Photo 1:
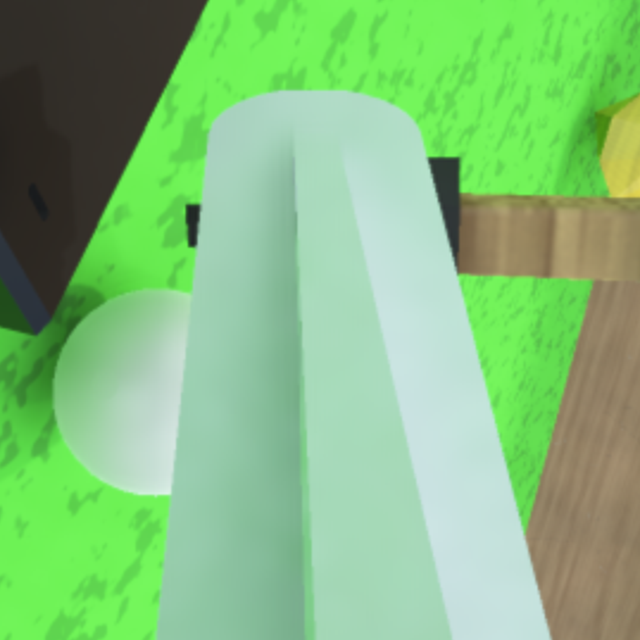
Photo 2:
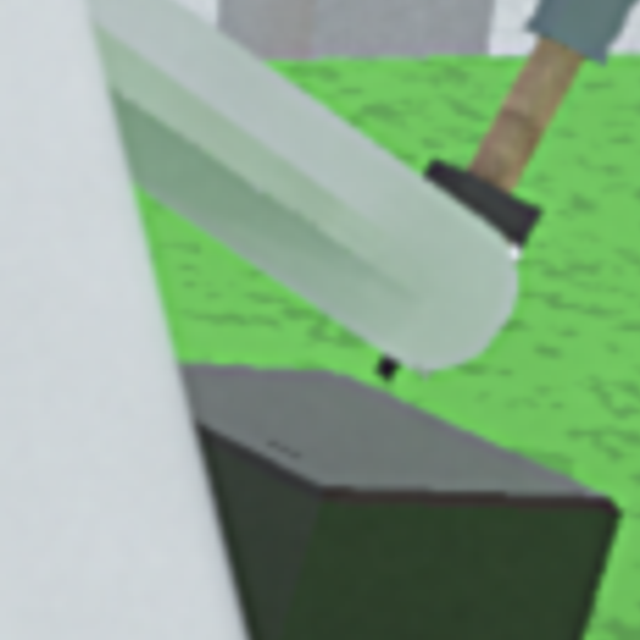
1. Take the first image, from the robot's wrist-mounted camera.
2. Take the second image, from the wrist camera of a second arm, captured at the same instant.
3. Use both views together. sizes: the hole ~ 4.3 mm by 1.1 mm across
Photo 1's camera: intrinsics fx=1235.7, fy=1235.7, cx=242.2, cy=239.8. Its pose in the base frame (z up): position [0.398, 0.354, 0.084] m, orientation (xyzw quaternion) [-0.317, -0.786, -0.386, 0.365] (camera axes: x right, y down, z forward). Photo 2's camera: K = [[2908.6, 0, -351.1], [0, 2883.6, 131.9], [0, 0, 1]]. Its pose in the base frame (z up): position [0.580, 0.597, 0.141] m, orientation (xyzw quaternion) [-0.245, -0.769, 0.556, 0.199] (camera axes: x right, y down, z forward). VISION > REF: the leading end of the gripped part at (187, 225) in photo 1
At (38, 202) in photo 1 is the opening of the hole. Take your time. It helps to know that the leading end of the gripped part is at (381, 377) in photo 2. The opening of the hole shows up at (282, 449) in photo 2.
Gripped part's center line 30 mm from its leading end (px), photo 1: (574, 237)
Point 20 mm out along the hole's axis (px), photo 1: (281, 252)
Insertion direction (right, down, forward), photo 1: [-0.92, -0.19, 0.33]
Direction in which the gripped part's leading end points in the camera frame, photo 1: [-0.99, -0.03, 0.15]
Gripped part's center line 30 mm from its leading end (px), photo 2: (532, 101)
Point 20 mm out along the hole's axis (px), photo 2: (339, 254)
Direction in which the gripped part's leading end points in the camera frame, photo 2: [-0.45, 0.89, 0.09]
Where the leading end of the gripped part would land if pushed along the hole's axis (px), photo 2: (353, 471)
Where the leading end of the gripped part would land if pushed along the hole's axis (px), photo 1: (80, 204)
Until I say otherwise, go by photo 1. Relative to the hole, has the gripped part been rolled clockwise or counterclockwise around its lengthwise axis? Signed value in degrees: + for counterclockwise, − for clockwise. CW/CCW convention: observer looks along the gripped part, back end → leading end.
-28
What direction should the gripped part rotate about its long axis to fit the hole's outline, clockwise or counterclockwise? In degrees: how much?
Counterclockwise, 28°
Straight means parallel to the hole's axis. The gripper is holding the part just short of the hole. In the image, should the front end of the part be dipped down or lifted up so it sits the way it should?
up
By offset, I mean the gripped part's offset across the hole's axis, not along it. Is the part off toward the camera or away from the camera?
away from the camera
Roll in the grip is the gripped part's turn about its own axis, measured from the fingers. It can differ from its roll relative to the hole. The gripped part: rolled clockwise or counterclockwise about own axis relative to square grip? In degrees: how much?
Clockwise, 3°
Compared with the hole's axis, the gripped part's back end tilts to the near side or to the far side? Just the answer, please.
Far side
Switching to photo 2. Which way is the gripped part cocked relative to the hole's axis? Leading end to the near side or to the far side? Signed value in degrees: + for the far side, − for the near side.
-8
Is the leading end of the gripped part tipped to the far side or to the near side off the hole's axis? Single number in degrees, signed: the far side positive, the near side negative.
-8
